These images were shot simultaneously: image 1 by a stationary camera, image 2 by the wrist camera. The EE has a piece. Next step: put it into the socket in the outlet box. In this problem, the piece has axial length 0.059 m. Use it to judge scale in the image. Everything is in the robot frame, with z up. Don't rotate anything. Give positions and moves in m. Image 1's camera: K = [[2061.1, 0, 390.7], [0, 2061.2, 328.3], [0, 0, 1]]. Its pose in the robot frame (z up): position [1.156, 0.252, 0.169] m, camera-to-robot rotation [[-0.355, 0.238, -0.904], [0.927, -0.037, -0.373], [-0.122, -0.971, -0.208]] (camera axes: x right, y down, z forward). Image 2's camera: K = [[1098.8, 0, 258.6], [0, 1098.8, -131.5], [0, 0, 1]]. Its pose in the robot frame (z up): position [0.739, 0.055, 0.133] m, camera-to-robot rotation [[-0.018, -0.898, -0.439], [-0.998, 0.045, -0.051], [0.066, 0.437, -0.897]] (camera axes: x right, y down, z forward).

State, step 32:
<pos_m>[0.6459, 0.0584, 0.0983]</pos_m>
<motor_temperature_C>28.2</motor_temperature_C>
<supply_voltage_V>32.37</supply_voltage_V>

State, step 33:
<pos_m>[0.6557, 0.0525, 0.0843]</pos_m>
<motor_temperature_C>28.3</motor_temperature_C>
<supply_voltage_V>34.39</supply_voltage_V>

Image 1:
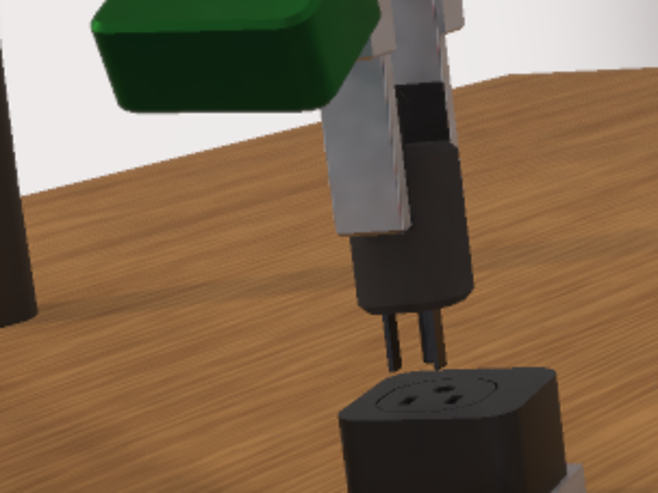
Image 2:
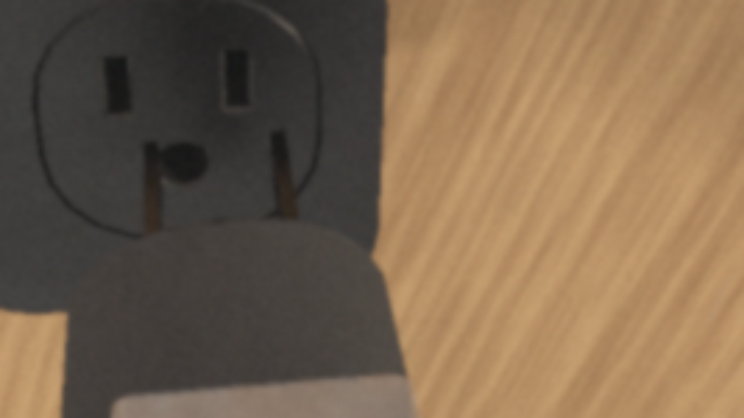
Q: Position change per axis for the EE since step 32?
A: [0.0098, -0.0059, -0.0140]
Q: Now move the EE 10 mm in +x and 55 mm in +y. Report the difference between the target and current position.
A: [0.0100, 0.0550, 0.0000]
